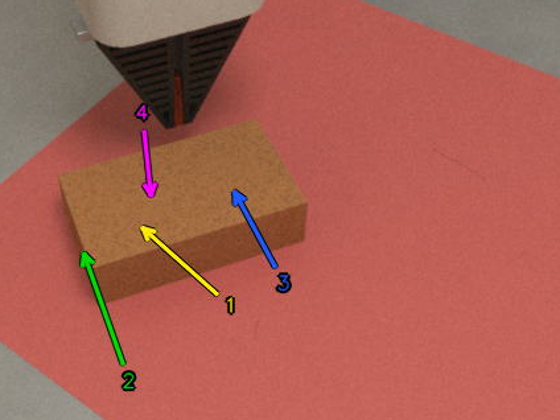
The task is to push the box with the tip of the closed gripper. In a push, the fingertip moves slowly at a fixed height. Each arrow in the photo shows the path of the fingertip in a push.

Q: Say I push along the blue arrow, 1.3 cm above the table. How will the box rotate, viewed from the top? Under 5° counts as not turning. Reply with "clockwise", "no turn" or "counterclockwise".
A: counterclockwise
